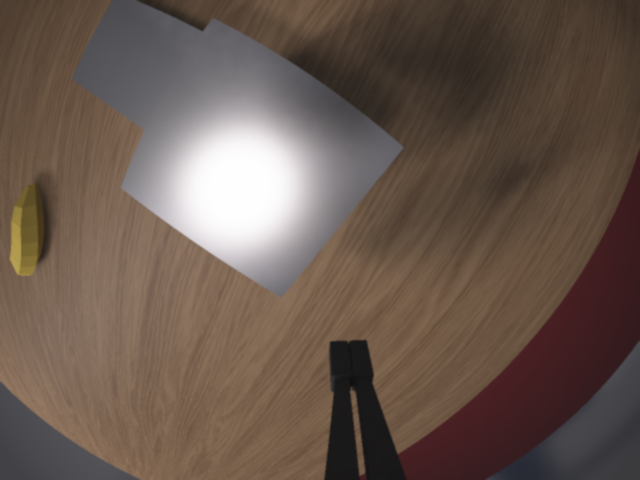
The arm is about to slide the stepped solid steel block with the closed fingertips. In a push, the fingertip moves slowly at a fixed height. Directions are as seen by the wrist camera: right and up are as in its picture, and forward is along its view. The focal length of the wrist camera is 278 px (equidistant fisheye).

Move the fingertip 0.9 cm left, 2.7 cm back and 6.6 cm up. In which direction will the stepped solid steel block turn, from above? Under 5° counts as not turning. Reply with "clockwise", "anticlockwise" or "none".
anticlockwise

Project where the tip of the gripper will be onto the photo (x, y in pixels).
[323, 130]

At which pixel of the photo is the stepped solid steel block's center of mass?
[224, 118]

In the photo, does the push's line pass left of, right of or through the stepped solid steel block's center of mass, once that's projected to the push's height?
Right of it
